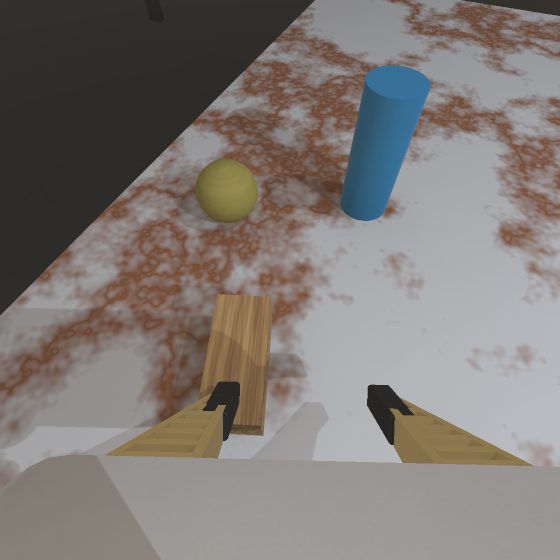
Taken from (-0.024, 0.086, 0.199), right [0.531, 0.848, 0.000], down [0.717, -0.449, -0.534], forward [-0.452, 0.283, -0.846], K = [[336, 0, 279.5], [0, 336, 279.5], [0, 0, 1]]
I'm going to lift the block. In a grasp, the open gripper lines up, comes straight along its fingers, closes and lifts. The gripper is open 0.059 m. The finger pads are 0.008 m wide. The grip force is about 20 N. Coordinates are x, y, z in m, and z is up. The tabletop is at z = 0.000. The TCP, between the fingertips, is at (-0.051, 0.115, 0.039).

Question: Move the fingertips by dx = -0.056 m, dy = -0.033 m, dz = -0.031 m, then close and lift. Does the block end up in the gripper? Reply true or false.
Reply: false

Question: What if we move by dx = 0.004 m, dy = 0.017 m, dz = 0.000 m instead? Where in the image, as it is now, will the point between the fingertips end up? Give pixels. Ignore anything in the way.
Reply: (337, 382)

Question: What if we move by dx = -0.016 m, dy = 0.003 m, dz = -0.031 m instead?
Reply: (289, 380)

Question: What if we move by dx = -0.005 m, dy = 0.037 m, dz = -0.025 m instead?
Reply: (349, 361)

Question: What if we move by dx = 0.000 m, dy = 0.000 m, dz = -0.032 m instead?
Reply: (299, 408)
